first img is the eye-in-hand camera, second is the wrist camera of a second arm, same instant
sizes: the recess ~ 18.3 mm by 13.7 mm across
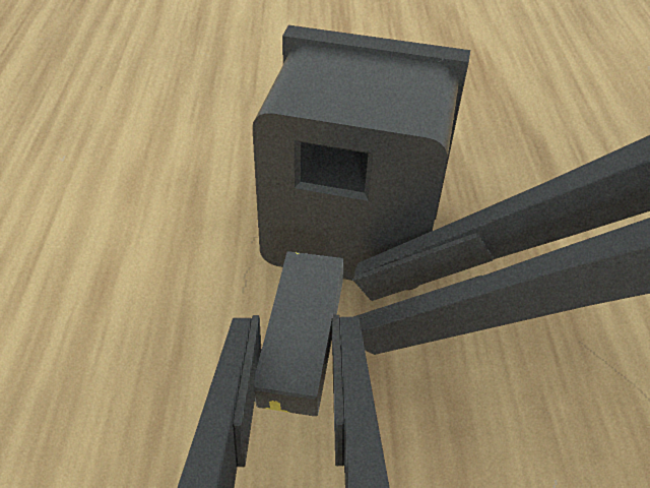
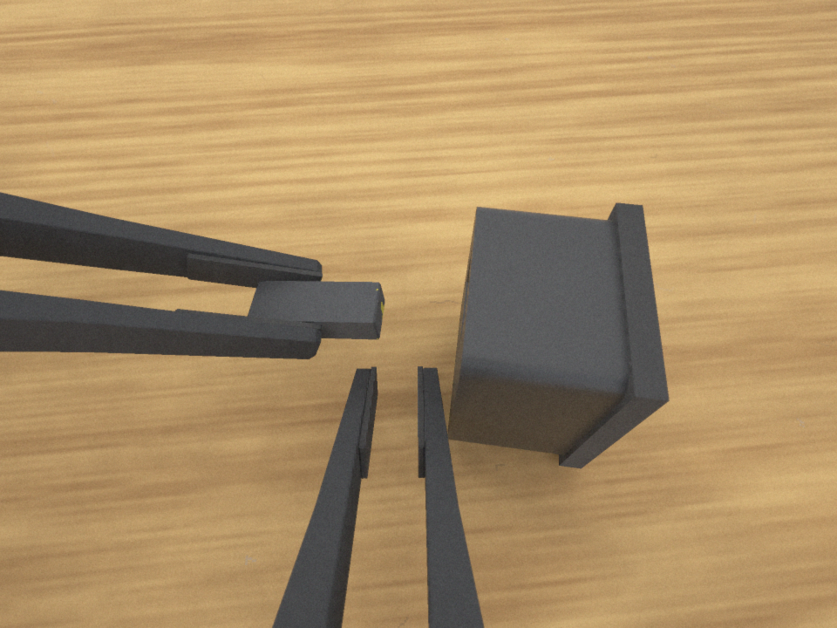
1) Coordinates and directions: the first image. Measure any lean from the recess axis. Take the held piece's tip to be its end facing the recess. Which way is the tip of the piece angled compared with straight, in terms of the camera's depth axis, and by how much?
Toward the camera, 5°
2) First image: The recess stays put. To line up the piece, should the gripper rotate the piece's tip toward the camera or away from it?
Rotate the tip 5° away from the camera.
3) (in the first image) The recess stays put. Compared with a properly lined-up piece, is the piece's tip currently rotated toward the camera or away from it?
The tip is rotated 5° toward the camera.
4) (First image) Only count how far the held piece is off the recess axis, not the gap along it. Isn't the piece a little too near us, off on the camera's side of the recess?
No
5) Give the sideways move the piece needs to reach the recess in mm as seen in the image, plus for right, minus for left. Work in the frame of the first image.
-3.7 mm
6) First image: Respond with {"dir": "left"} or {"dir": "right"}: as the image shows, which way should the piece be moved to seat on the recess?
{"dir": "left"}
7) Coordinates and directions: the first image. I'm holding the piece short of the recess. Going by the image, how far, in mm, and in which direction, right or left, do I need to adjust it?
3.7 mm, left
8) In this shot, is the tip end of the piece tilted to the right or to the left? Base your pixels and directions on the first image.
It's tilted to the left.
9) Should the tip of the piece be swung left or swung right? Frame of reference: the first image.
It should be swung right.
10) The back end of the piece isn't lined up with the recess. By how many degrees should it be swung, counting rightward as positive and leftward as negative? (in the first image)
-4°
